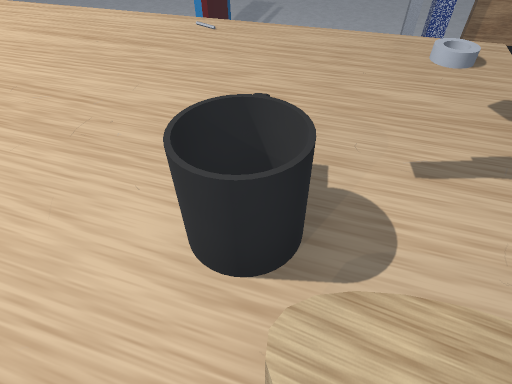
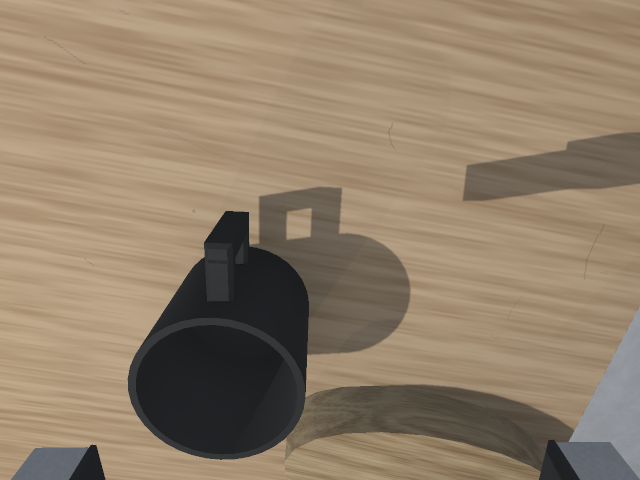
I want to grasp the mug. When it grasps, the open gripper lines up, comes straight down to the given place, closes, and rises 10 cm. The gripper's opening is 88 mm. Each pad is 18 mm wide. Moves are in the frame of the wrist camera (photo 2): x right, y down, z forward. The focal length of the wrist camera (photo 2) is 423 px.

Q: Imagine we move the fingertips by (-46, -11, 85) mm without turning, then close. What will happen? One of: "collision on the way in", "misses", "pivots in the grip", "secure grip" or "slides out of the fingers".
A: misses

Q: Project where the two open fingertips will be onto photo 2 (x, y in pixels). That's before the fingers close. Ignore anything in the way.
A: (97, 332) and (315, 330)

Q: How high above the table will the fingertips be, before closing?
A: 84 mm

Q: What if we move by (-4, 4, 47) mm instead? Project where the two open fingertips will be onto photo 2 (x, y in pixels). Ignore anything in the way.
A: (170, 405) and (450, 402)
